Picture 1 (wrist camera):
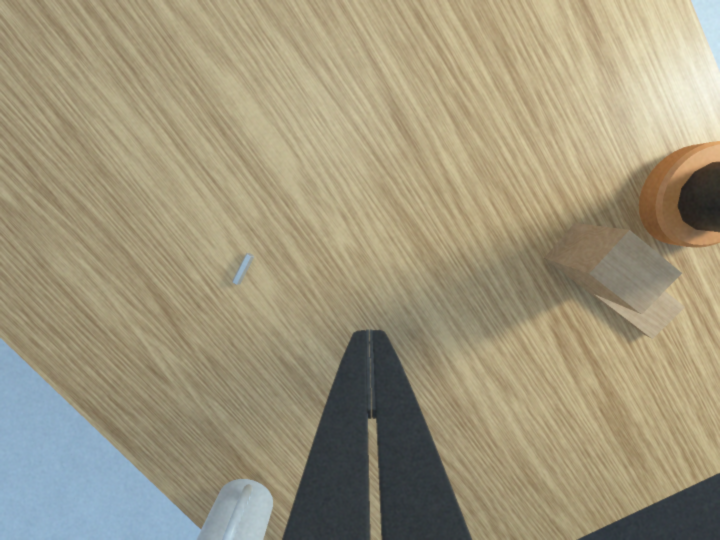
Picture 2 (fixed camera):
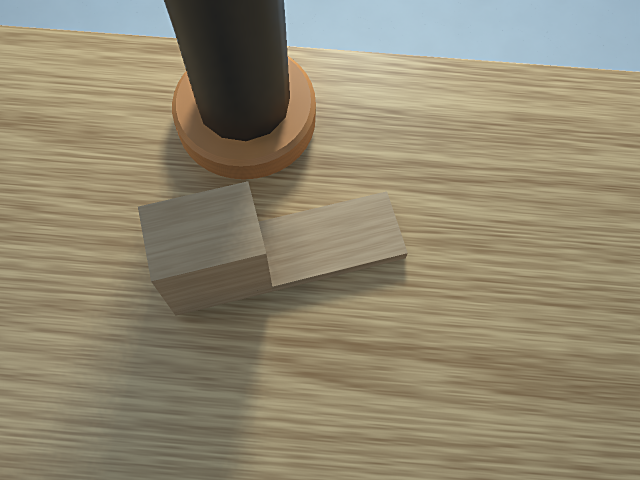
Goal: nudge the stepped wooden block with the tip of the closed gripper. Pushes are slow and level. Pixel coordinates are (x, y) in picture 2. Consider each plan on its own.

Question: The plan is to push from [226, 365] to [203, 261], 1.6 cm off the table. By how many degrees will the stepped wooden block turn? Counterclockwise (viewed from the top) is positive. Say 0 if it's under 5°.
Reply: -18

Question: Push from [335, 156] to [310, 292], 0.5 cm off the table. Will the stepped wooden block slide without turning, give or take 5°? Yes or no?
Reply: No

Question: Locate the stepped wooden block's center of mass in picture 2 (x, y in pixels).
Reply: [232, 249]

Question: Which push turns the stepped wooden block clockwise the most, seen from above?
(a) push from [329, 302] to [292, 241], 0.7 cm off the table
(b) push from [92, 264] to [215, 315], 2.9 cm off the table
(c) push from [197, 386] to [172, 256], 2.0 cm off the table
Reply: (c)

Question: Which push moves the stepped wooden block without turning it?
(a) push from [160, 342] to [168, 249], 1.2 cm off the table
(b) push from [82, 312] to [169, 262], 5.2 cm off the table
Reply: (b)
